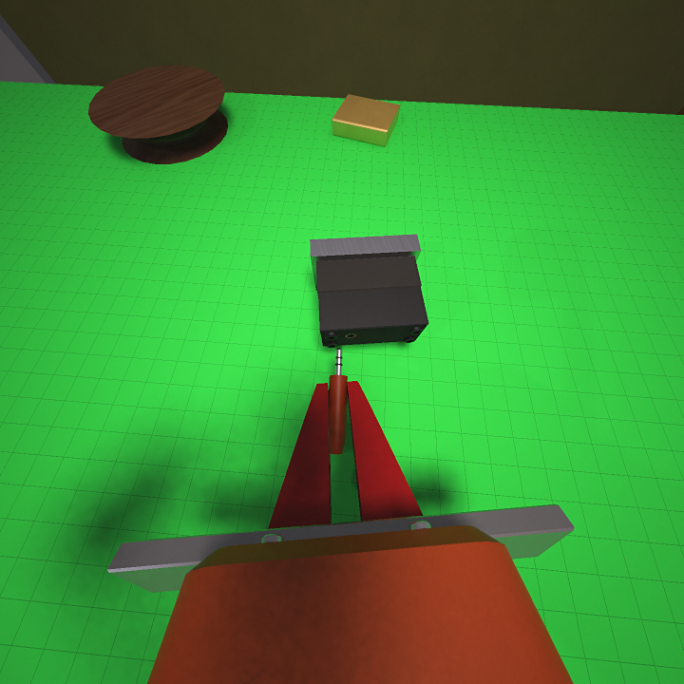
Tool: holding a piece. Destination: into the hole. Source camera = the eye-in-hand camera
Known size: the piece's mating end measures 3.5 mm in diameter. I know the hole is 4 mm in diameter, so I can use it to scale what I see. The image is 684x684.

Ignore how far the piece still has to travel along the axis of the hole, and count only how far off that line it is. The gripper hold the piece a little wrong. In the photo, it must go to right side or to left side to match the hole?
Right side
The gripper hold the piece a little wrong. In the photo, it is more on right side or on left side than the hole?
Left side
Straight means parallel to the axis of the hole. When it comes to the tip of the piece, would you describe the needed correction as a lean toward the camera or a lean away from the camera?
Away
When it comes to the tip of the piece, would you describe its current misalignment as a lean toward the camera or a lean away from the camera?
Toward
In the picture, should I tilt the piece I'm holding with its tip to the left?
Yes
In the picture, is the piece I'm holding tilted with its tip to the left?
No
